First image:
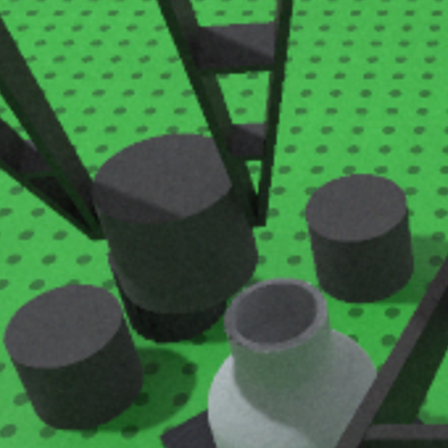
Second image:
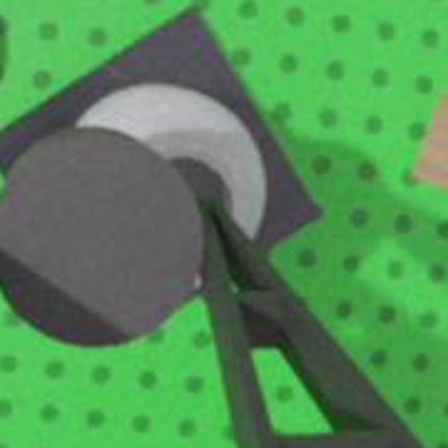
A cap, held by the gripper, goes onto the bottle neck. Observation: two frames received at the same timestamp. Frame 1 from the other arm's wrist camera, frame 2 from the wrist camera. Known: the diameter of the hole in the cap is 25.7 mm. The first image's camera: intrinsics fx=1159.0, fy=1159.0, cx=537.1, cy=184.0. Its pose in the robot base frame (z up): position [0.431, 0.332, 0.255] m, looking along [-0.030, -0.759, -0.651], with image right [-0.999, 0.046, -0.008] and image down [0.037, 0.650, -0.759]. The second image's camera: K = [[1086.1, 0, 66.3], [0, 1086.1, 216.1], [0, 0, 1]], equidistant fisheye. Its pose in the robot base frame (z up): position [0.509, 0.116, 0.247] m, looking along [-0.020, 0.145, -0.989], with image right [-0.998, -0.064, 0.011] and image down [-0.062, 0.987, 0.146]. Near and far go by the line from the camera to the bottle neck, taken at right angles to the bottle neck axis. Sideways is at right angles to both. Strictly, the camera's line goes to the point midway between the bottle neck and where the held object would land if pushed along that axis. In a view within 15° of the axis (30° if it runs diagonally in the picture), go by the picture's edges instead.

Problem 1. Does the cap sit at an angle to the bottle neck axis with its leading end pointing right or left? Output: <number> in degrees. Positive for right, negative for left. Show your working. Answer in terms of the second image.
Leading end at [89, 218]
20 mm back along its center line: [94, 236]
If it were straight, that would be at [94, 238]
The difference has a component of 0.1 px left
At about 6.91 px/mm, that's 0.1 / 6.91 = 0.0 mm
Its rear end leans asin(0.0 / 20) = 0° that way
Answer: 0

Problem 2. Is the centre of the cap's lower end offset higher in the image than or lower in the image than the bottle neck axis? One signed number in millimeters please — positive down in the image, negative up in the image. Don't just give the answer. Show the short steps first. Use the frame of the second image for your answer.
Leading end at [89, 218], bottle neck at [179, 211]
Gap along the axis ≈ 15.9 mm
Pushed straight on, it lands at [86, 205]
Its miss has a component of 6.6 px up in the image
Scale that way ≈ 5.57 px/mm
Offset = 6.6 / 5.57 = 1.2 mm
Answer: -1.2

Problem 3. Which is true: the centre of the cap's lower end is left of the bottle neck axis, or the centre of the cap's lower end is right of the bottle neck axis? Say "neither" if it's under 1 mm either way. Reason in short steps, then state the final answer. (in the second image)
Leading end at [89, 218], bottle neck at [179, 211]
Gap along the axis ≈ 15.9 mm
Pushed straight on, it lands at [86, 205]
Its miss has a component of 93.1 px left
Scale that way ≈ 5.61 px/mm
Offset = 93.1 / 5.61 = 16.6 mm
Answer: Left
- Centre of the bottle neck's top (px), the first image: [275, 312]
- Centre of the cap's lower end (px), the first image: [190, 266]
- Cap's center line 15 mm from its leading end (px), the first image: [176, 216]
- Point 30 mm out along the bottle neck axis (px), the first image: [254, 217]
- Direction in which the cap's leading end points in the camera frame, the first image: [0.01, 0.77, 0.64]
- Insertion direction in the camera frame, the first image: [0.01, 0.76, 0.65]
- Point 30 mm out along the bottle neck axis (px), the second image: [202, 239]
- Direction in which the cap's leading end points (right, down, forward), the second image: [-0.01, -0.13, 0.99]
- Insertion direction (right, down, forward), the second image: [-0.01, -0.15, 0.99]
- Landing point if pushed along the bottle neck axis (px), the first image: [204, 315]
